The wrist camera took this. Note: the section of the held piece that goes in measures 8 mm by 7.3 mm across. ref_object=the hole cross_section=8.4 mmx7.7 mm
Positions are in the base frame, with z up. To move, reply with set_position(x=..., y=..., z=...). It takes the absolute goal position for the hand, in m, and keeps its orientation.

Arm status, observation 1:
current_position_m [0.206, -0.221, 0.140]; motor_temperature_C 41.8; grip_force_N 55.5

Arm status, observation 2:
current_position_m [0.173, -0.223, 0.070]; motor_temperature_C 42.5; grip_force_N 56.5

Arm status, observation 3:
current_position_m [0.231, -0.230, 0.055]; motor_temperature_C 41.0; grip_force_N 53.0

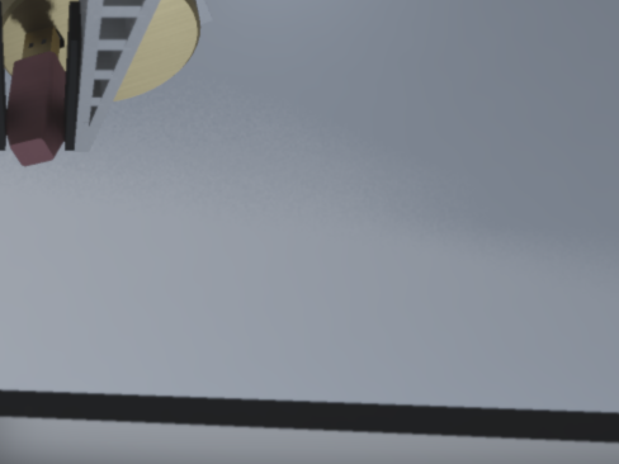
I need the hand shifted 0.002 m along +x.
set_position(x=0.233, y=-0.230, z=0.055)
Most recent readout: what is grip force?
53.0 N
